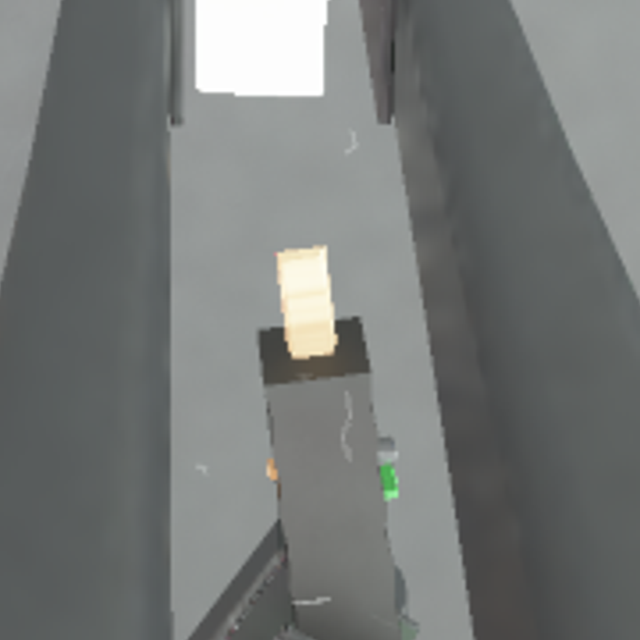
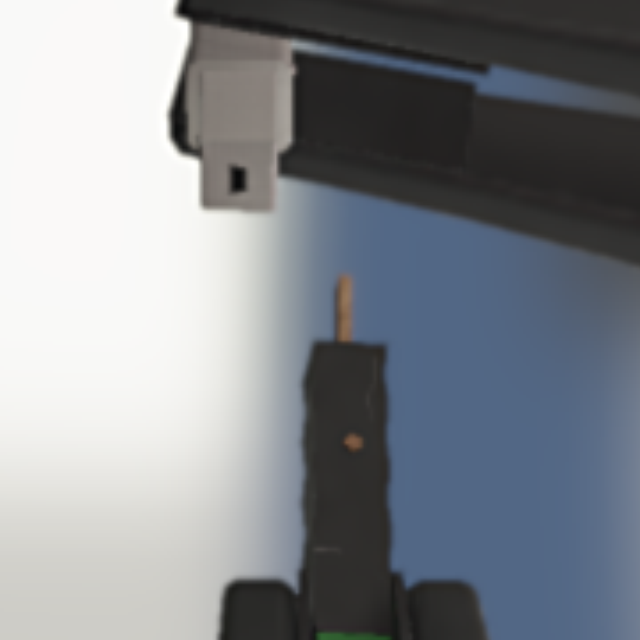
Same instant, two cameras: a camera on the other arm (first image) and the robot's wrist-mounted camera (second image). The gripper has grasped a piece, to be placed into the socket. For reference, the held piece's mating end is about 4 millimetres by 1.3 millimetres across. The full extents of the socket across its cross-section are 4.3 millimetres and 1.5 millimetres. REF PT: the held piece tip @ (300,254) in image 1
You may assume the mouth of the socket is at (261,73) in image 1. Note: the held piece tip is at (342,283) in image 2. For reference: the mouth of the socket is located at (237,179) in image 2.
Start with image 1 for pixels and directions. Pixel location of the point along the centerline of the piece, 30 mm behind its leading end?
(339,567)
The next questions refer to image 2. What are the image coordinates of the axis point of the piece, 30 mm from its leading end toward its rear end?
(346,571)
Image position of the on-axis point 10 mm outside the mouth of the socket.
(235,256)
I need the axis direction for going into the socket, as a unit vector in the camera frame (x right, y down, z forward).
[0.01, -0.76, 0.64]
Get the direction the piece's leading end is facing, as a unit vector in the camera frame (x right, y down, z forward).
[0.02, -0.84, 0.54]
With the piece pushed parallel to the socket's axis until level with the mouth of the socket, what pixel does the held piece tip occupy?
(340,205)
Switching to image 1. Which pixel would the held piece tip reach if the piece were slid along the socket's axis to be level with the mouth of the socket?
(303,141)
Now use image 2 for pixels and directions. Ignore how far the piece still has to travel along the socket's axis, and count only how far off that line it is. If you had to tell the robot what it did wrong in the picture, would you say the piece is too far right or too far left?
I'd say it's too far right.
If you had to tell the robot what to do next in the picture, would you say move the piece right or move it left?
I'd say move it left.
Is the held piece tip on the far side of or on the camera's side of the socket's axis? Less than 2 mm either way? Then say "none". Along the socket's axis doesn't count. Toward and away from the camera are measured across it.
Far side
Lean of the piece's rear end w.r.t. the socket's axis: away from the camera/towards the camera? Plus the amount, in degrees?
Away, 7 deg
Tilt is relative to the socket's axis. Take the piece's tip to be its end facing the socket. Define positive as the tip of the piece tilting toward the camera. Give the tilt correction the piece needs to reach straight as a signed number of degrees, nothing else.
-7
